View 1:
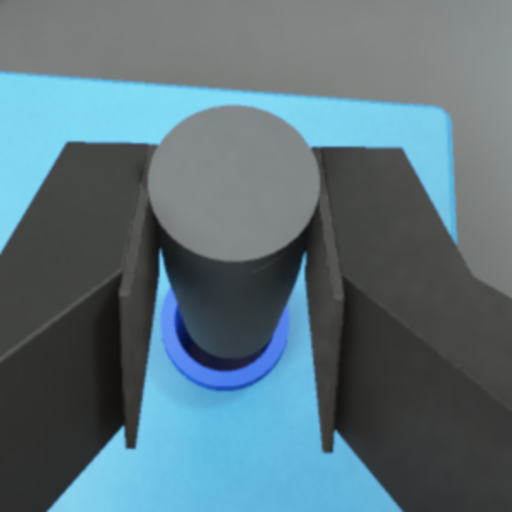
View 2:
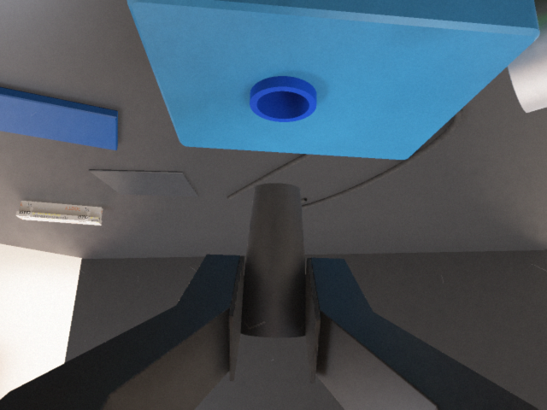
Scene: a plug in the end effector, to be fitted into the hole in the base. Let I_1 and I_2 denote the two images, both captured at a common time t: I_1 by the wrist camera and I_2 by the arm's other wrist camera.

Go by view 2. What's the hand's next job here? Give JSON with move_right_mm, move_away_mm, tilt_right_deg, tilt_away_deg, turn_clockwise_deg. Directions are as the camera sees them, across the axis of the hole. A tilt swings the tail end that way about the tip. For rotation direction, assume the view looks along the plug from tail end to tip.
{"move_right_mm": 0.8, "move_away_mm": 5.6, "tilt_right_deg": 0, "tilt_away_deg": -3, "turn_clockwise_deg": 0}
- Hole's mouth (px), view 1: (225, 318)
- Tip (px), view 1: (231, 309)
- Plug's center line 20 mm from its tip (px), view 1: (232, 237)
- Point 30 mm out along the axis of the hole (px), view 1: (225, 246)
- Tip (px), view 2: (277, 189)
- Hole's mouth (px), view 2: (283, 105)
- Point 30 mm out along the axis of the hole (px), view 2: (279, 214)
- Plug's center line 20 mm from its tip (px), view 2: (274, 275)
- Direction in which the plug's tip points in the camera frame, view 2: [0.03, -0.98, 0.21]
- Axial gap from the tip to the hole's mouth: 25.3 mm
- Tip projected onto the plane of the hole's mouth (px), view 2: (280, 94)
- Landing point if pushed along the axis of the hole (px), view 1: (230, 360)
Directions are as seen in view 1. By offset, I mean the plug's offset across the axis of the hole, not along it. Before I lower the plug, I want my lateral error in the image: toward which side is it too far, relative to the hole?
The right.
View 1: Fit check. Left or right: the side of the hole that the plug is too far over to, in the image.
Right
